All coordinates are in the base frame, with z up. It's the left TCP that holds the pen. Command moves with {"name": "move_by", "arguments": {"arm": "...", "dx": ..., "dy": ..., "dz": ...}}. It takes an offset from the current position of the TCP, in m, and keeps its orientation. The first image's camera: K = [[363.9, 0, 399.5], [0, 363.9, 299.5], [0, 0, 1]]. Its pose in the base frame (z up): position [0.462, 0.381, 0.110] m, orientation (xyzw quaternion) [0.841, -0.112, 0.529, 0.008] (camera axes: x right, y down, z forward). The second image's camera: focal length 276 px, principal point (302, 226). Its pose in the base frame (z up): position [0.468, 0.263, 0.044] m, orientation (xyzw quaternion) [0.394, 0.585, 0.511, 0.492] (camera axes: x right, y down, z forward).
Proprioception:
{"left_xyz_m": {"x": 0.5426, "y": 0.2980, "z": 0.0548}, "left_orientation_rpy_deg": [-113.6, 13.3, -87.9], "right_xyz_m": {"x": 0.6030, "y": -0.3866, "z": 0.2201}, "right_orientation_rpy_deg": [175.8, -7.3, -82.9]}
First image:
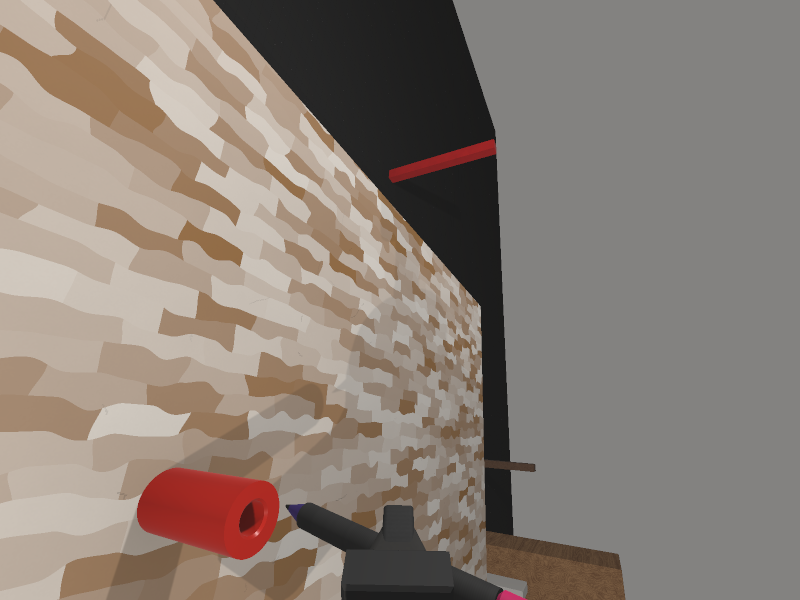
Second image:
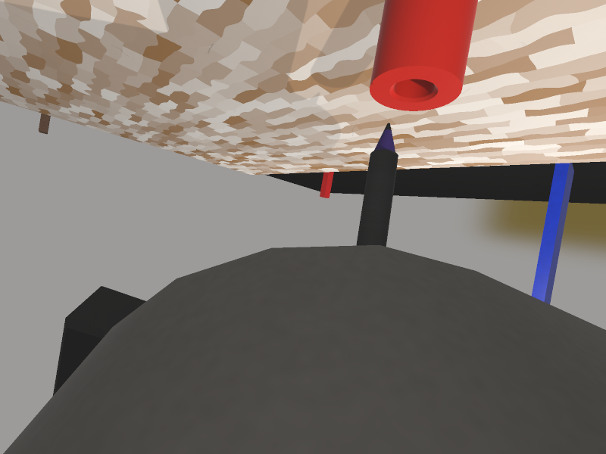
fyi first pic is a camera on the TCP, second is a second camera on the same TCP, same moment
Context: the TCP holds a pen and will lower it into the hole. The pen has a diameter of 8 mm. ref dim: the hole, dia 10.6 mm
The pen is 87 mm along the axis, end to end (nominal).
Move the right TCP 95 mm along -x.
{"name": "move_by", "arguments": {"arm": "right", "dx": -0.0950, "dy": 0.0000, "dz": 0.0000}}

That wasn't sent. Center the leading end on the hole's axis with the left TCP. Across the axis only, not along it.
{"name": "move_by", "arguments": {"arm": "left", "dx": -0.0089, "dy": 0.0011, "dz": 0.0000}}
